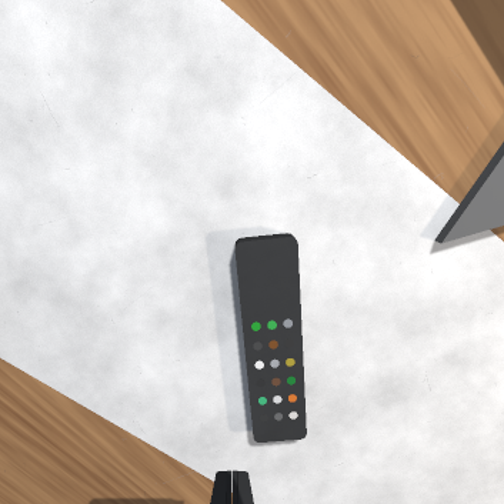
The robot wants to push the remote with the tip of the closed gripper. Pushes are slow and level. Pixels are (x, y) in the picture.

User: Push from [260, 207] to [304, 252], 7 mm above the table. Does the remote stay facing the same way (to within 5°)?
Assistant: No
